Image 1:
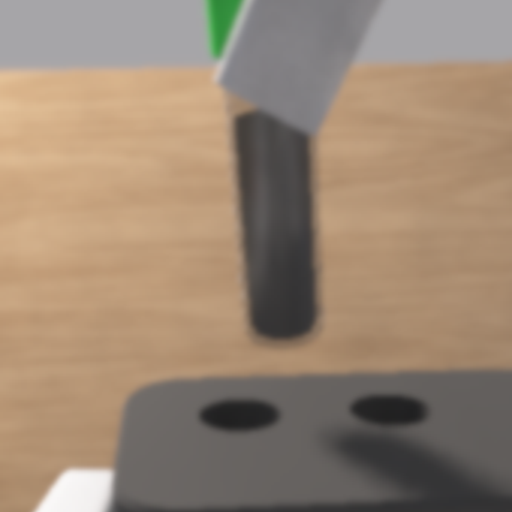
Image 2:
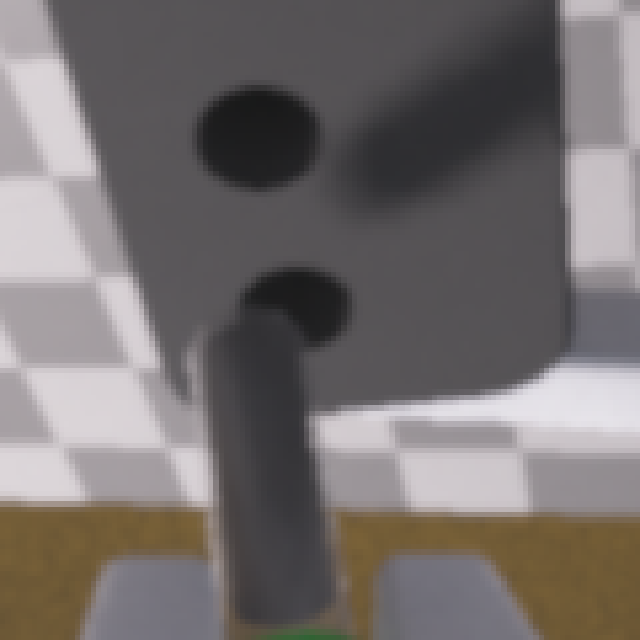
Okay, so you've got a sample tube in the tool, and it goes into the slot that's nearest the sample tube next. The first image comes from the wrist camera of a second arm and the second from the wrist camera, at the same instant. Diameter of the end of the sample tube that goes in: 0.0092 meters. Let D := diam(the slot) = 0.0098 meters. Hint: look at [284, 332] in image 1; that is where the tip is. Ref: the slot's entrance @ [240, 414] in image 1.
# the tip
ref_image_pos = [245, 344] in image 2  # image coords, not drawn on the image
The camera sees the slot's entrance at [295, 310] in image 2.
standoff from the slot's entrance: 9 mm
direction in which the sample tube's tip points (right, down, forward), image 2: [-0.09, -0.84, 0.54]
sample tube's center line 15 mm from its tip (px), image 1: [276, 205]
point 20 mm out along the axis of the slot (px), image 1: [236, 243]
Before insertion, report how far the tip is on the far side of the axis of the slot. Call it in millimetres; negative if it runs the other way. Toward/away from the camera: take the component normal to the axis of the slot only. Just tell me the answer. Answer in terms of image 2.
-5
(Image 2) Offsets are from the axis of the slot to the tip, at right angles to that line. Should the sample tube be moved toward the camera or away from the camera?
away from the camera
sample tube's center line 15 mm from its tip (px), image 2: [267, 495]
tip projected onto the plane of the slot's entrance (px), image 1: [284, 403]
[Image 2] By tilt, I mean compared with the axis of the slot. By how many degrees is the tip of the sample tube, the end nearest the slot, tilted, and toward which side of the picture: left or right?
8° to the left
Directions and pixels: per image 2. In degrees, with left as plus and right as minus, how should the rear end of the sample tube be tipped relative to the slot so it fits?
+8°
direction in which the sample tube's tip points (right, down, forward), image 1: [0.06, 0.82, 0.57]
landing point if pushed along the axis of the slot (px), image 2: [248, 266]
